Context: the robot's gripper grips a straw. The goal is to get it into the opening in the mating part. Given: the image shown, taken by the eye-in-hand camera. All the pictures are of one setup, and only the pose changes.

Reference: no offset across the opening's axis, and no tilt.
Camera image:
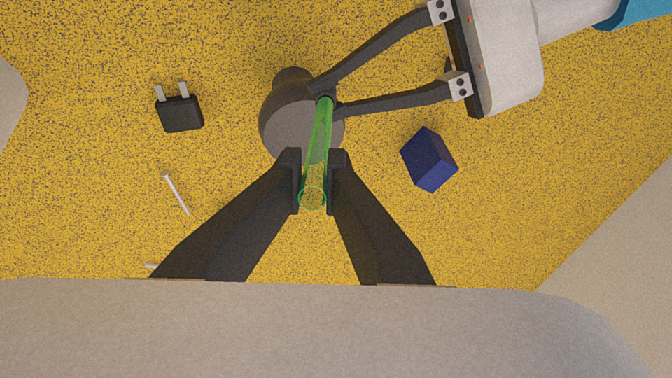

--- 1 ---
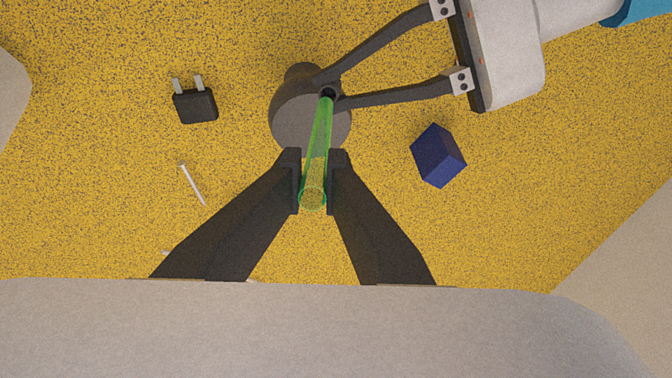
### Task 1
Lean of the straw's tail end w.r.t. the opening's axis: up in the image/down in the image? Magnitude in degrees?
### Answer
0 degrees
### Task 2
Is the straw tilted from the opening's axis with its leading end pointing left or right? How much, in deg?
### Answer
3 degrees left
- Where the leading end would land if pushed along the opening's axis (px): [327, 98]
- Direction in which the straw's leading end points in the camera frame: [0.01, -0.40, 0.92]
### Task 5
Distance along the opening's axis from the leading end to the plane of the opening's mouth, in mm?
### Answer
Can't tell exactly when looking along the axis: roughly 8 to 43 mm. A side view would help.

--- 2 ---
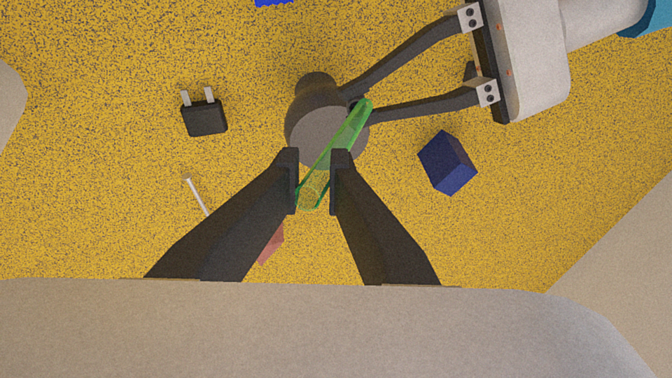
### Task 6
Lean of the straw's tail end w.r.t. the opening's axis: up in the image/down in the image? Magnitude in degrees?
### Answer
0 degrees
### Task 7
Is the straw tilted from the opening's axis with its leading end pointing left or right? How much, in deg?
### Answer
11 degrees right
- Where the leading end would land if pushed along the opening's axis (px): [364, 102]
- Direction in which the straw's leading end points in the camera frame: [0.20, -0.39, 0.90]
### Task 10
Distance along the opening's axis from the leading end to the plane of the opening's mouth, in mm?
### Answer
Can't tell exactly when looking along the axis: roughly 0 to 34 mm. A side view would help.

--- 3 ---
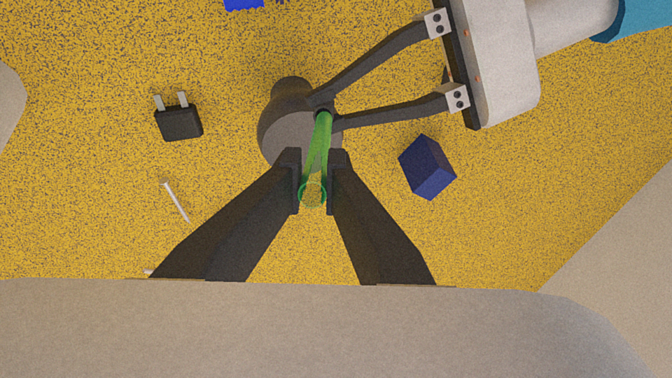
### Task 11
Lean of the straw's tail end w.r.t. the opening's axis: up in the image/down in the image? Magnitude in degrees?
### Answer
4 degrees up
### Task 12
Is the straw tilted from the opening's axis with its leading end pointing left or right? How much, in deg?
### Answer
0 degrees
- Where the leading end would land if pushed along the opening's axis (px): [324, 117]
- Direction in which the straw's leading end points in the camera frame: [0.01, -0.33, 0.95]
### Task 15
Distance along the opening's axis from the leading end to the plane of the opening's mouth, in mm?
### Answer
Can't tell exactly when looking along the axis: roughly 0 to 27 mm. A side view would help.

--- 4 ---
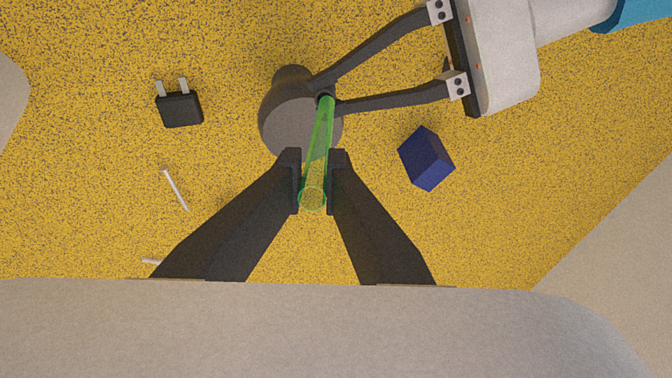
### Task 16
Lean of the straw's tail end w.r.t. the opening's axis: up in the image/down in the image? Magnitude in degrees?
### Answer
0 degrees
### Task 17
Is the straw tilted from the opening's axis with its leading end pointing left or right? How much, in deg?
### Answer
0 degrees
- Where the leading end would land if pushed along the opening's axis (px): [327, 100]
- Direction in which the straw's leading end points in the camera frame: [0.02, -0.40, 0.92]
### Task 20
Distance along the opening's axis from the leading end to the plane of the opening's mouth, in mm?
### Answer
Can't tell exactly when looking along the axis: roughly 0 to 33 mm. A side view would help.

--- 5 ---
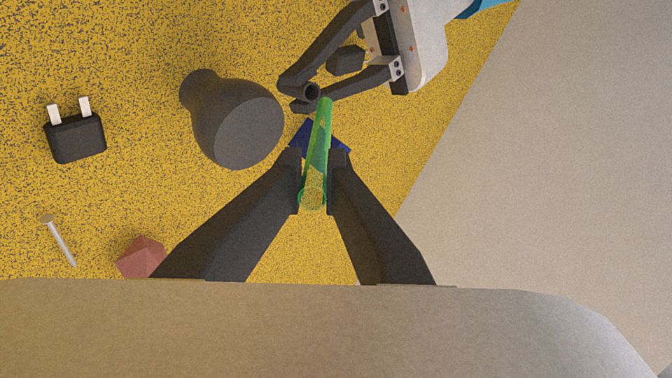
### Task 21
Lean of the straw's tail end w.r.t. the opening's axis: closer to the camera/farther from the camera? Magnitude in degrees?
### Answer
32 degrees closer
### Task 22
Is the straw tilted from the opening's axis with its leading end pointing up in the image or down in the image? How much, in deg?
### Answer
12 degrees up
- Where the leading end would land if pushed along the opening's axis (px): [311, 100]
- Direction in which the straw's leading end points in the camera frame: [0.01, -0.40, 0.92]
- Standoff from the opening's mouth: 19 mm

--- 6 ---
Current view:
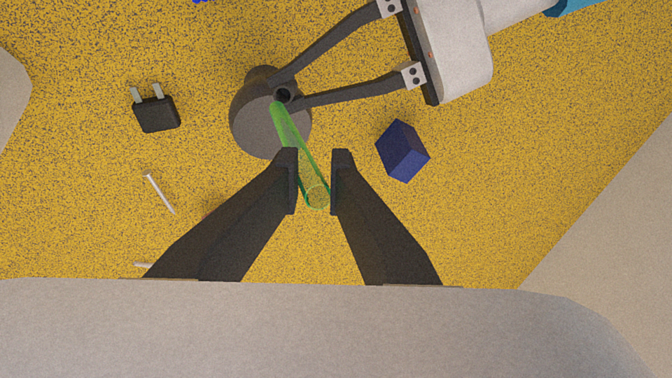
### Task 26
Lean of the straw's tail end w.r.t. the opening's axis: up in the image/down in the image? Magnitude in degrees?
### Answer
1 degree up
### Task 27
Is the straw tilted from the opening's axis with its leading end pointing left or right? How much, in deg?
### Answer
13 degrees left
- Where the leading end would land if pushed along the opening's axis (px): [281, 100]
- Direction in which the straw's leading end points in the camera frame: [-0.22, -0.37, 0.90]
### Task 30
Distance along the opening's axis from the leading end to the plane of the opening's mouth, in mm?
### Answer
Can't tell exactly when looking along the axis: roughly 15 to 51 mm. A side view would help.
